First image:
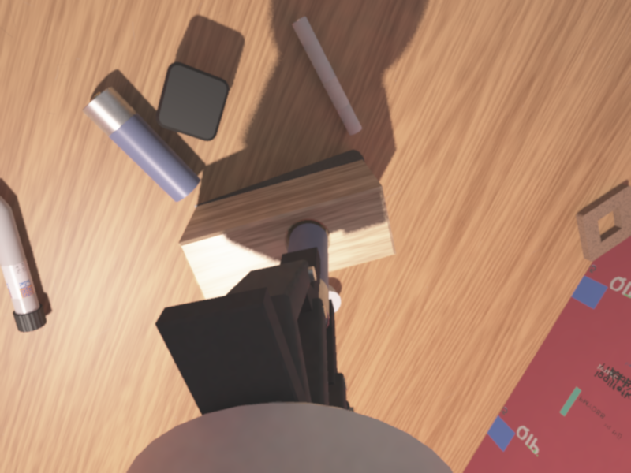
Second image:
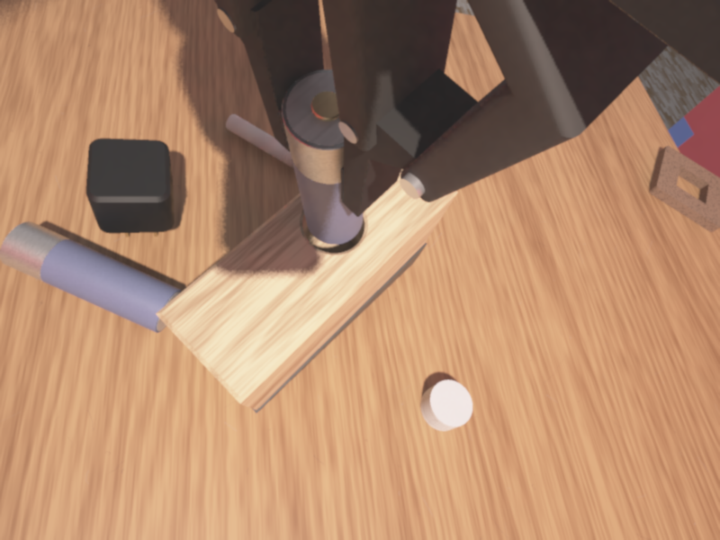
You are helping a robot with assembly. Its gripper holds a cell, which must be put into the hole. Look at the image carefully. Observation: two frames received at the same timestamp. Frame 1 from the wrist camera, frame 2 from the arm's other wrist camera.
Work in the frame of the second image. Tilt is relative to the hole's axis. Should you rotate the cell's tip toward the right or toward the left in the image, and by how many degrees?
Toward the left, 4.2°
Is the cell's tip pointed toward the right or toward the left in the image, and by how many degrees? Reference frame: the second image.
Toward the right, 4.2°
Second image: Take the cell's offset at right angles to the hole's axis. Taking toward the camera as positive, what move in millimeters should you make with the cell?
1.0 mm
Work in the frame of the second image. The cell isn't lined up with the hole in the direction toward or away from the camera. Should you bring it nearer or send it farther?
Nearer
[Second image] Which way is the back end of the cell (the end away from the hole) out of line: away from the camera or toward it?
Toward it
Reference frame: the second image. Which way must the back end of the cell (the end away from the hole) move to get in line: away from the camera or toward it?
Away from the camera
